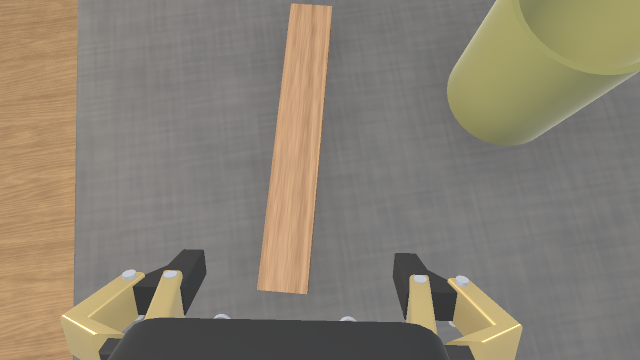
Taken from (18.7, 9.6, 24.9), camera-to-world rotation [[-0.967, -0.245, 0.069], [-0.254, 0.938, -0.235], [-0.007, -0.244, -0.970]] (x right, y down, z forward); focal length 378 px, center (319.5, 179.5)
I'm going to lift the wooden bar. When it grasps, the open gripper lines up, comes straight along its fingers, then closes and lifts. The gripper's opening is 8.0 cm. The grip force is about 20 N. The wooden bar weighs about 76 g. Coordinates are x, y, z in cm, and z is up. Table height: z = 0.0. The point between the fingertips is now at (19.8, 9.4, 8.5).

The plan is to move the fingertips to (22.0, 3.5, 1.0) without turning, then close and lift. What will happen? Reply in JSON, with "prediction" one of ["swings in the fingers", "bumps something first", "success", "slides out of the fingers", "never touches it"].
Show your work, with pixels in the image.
Open fingertips: (236, 168) and (358, 170)
Their height above the table: 1.0 cm
Way in: clear.
The fingers overlap it by 1.9 cm from their tips.
Width at the pads: 2.9 cm
Once gripped, the pads press on it head-on.
Weight: about 76 g
Center of mass: (299, 140)
The pads can hold that.
Answer: {"prediction": "success"}
